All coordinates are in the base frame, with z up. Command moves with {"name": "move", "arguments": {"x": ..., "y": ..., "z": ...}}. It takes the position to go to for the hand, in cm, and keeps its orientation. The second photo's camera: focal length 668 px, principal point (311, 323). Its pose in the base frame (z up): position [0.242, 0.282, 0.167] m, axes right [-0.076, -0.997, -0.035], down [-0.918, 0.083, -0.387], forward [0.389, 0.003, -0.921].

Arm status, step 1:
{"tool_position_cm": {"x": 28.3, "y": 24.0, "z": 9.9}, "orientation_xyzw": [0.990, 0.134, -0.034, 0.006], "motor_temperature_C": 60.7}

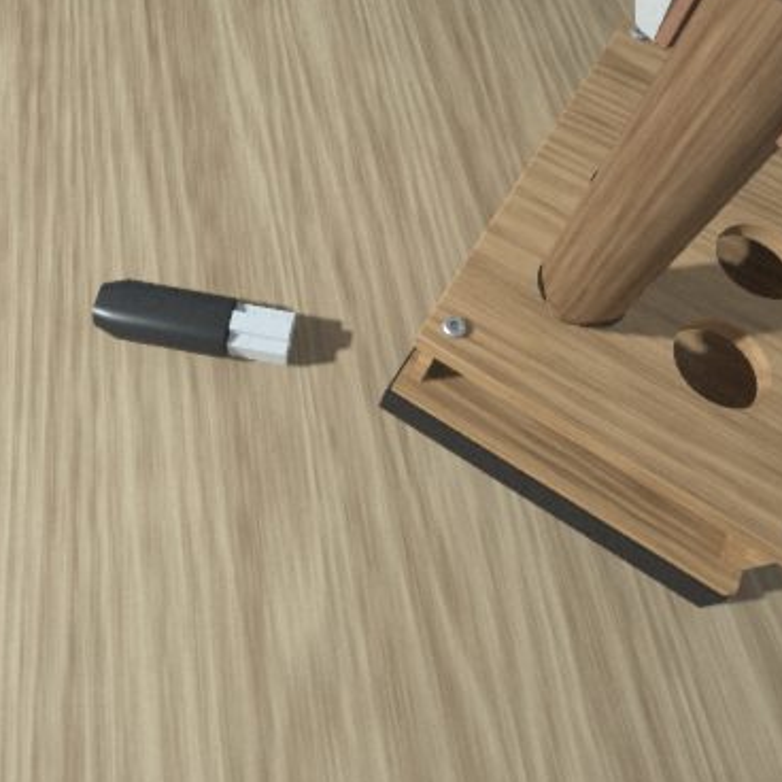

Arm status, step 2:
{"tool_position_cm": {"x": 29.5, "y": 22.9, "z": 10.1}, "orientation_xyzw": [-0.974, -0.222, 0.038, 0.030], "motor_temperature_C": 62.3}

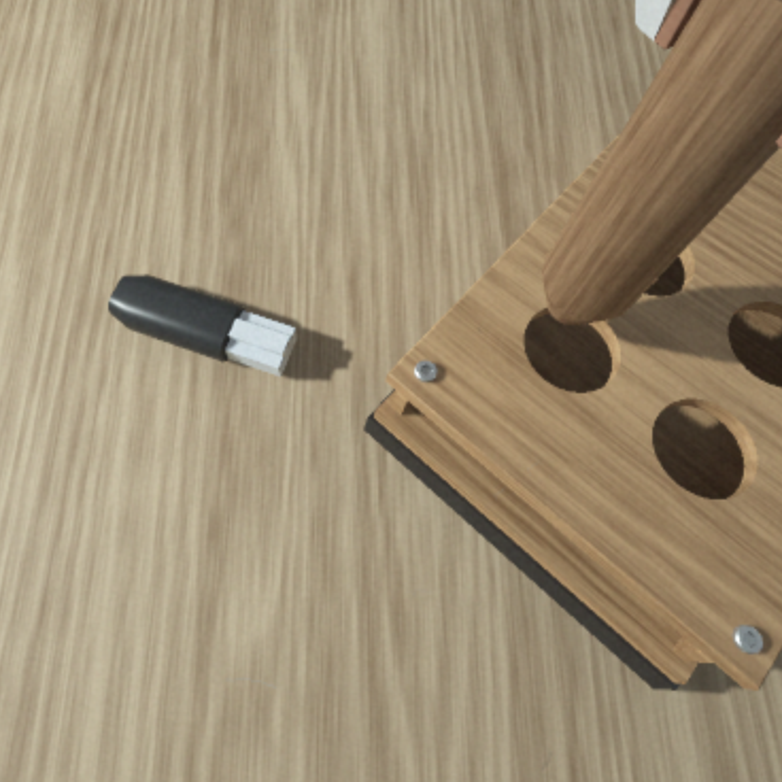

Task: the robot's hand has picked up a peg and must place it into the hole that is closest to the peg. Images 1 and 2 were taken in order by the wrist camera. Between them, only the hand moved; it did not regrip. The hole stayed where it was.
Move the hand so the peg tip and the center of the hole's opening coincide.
{"name": "move", "arguments": {"x": 28.9, "y": 22.7, "z": 9.2}}

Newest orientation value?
[-0.974, -0.222, 0.038, 0.030]

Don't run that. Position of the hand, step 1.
{"x": 28.3, "y": 24.0, "z": 9.9}
